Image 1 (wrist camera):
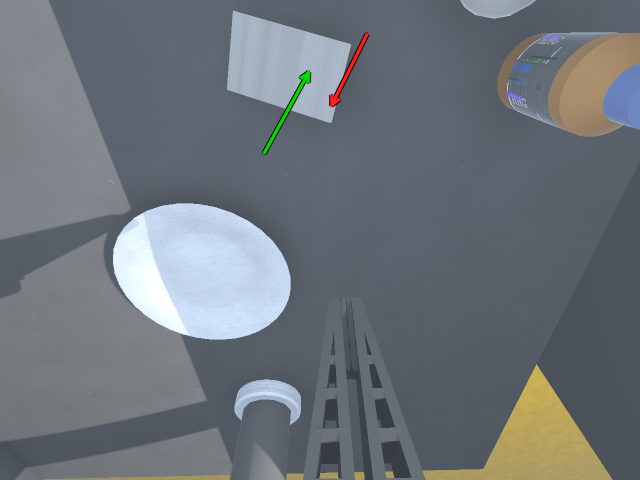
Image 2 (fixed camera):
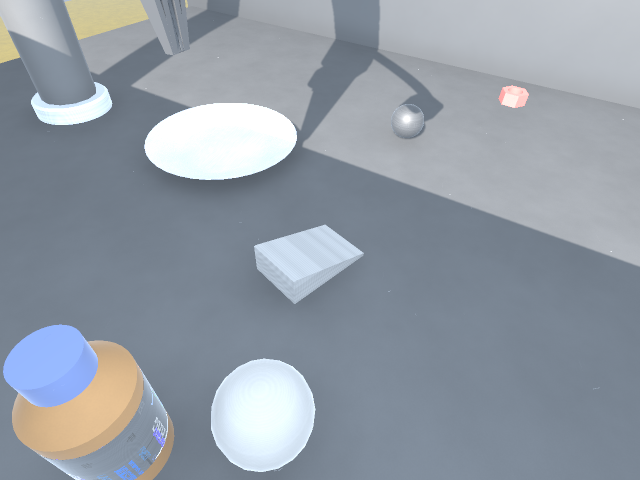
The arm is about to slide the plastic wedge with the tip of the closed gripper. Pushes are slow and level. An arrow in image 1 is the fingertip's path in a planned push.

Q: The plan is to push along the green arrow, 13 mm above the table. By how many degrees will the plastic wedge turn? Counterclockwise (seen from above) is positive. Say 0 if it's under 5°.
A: 18

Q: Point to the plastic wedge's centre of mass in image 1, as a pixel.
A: (299, 72)
